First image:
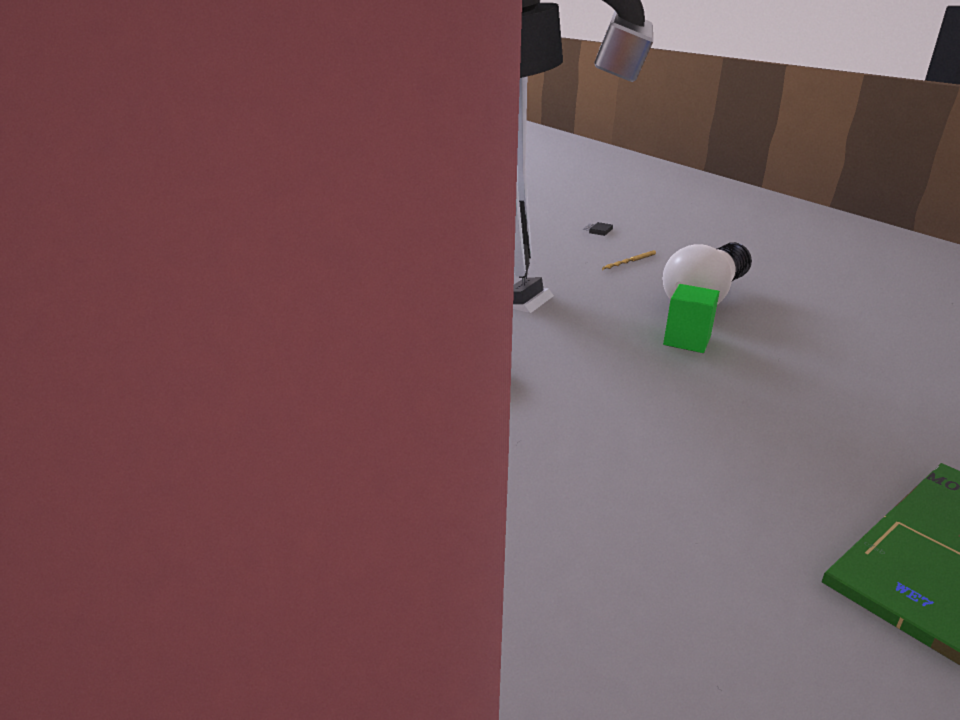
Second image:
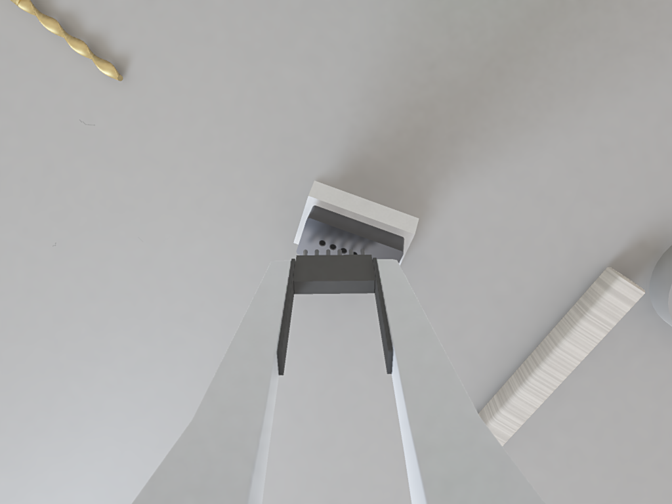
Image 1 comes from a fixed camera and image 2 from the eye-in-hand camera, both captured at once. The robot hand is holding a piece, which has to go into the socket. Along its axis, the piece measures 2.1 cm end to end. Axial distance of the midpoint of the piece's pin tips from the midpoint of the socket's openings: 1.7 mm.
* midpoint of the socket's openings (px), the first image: (523, 284)
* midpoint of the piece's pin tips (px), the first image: (525, 279)
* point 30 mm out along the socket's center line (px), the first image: (516, 240)
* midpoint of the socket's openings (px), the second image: (348, 252)
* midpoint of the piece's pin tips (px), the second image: (333, 251)
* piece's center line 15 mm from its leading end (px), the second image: (334, 275)
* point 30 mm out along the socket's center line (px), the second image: (333, 312)
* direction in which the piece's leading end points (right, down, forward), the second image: [-0.01, -0.46, 0.89]
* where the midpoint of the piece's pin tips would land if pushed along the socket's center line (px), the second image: (334, 248)
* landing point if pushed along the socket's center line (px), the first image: (526, 282)

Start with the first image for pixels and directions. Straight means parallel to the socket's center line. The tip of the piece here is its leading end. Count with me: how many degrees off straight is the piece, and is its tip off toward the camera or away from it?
10 degrees, away from the camera.

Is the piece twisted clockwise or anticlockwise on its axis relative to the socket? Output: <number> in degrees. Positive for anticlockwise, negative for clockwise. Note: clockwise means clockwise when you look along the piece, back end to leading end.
18

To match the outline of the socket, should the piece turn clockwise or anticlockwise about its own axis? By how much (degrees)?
18° clockwise

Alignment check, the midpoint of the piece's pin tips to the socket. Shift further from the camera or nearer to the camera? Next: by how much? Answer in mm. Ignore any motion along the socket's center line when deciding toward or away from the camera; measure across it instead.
4.1 mm nearer

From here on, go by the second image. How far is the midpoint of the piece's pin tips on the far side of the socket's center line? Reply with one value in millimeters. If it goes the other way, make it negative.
-0.2
